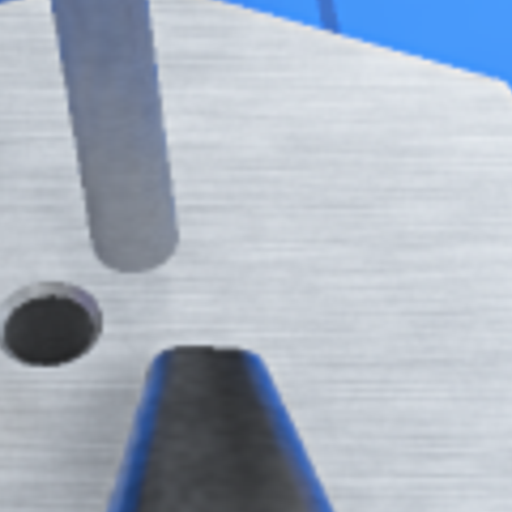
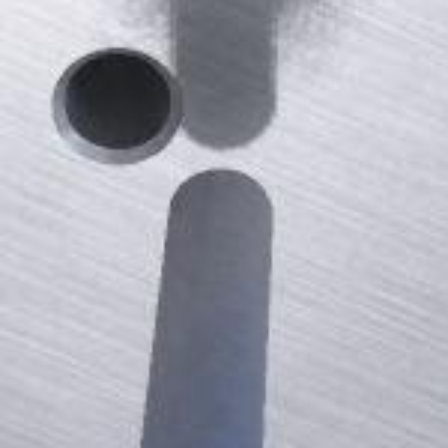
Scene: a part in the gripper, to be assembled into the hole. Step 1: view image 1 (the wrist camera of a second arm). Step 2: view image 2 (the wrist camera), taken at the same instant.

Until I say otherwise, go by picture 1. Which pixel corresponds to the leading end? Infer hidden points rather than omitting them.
(136, 245)
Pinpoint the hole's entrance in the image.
(47, 323)
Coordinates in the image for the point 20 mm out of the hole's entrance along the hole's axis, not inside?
(32, 180)
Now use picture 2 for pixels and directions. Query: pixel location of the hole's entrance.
(117, 107)
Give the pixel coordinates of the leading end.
(221, 210)
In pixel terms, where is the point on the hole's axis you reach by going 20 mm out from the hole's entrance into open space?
(112, 231)
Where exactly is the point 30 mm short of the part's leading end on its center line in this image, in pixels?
(204, 421)
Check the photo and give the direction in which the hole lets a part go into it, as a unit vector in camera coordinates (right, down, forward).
[0.03, -0.49, 0.87]
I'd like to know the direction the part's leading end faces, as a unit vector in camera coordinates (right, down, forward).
[0.08, -0.47, 0.88]
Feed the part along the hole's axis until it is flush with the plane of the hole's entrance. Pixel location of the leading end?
(219, 145)
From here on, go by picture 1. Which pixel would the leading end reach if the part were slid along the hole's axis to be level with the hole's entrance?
(140, 320)
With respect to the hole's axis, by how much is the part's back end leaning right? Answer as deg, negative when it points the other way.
-3
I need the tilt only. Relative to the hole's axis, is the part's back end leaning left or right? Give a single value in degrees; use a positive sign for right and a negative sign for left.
-3
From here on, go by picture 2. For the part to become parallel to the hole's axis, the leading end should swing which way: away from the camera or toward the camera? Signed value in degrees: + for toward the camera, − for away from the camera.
1
